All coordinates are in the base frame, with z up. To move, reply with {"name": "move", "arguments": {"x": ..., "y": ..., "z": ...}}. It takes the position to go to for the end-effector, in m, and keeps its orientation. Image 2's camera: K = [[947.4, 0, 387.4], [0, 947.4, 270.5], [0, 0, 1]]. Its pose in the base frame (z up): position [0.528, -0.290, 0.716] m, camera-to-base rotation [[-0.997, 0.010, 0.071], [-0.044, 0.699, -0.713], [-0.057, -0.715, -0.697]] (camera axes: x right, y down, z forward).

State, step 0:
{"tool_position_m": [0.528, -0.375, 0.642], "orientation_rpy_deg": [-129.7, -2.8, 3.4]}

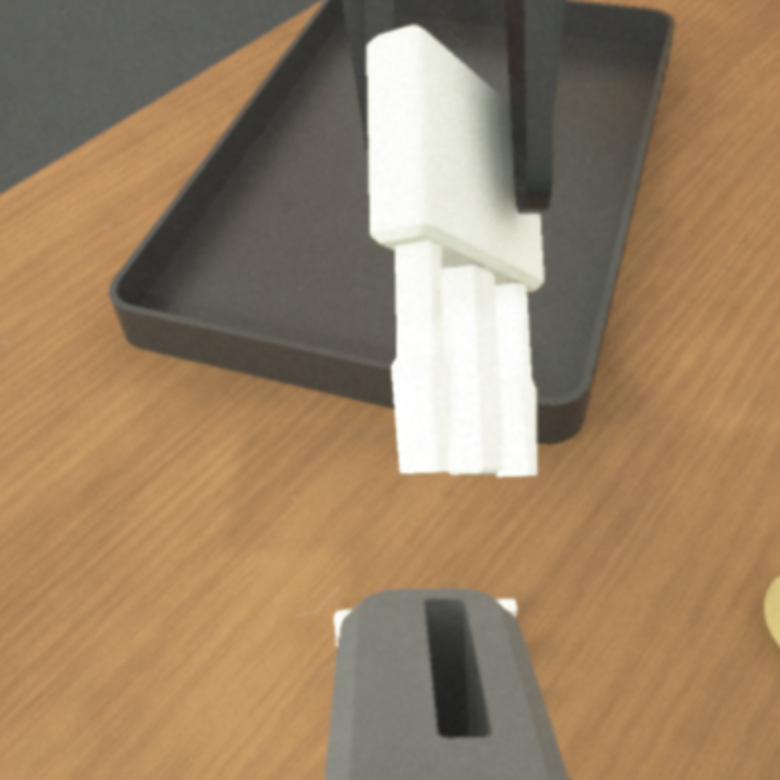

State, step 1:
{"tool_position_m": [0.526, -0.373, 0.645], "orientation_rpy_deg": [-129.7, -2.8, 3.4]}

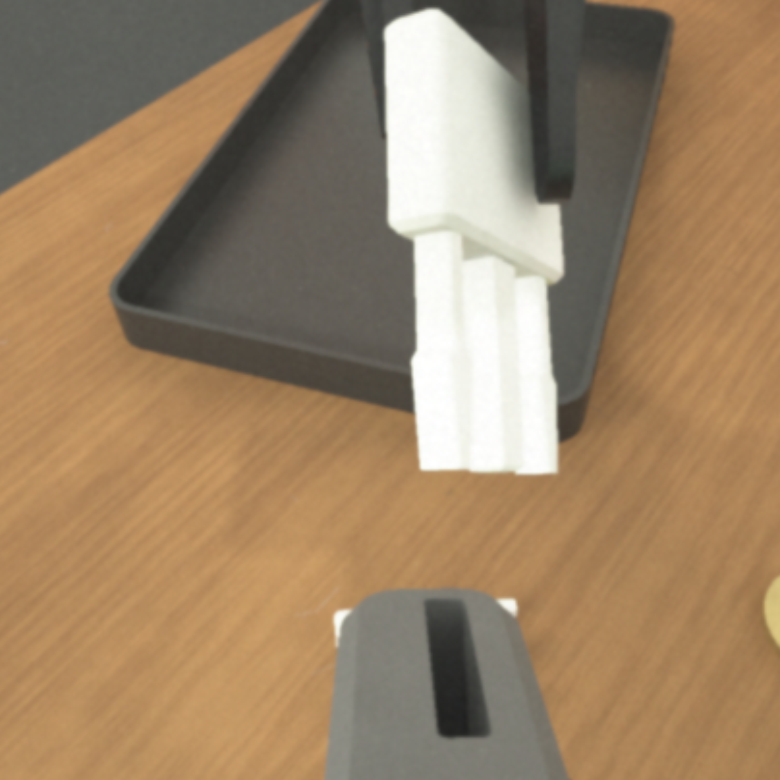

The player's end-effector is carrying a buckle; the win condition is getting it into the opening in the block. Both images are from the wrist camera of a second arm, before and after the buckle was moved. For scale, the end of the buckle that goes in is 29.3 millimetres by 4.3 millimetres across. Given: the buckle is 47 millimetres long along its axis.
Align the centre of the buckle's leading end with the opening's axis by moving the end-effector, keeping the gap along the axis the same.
{"name": "move", "arguments": {"x": 0.531, "y": -0.371, "z": 0.647}}
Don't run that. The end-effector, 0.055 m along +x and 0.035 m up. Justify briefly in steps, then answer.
Now at [0.526, -0.373, 0.645]
Move by [0.055, 0.000, 0.035]
x: 0.526 + 0.055 = 0.581
y: -0.373 + 0.000 = -0.373
z: 0.645 + 0.035 = 0.680
So: {"name": "move", "arguments": {"x": 0.581, "y": -0.373, "z": 0.680}}
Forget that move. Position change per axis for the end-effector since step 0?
[-0.002, 0.002, 0.003]
